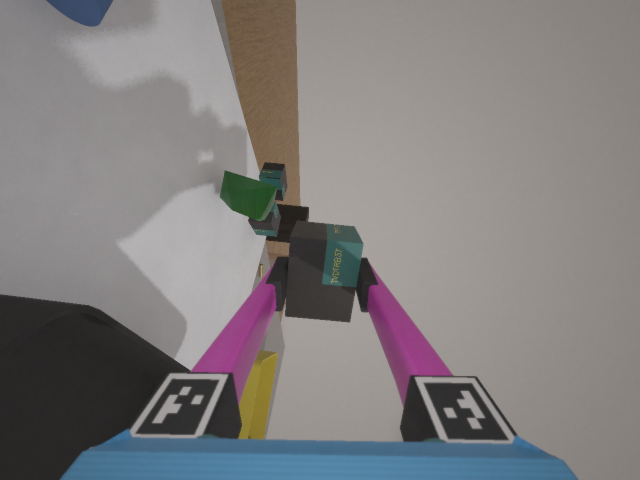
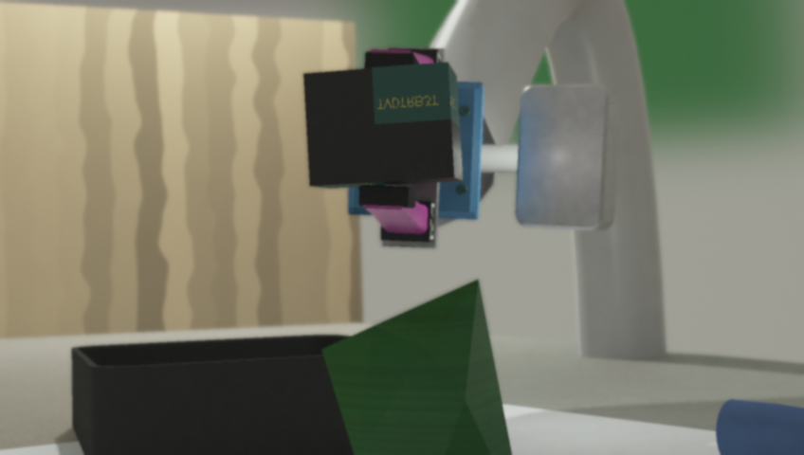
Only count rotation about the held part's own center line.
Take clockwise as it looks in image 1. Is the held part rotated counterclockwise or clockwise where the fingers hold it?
Clockwise
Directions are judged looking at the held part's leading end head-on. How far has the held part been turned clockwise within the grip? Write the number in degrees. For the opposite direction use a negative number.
-6
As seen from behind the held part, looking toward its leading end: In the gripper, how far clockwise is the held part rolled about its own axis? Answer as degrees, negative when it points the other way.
6
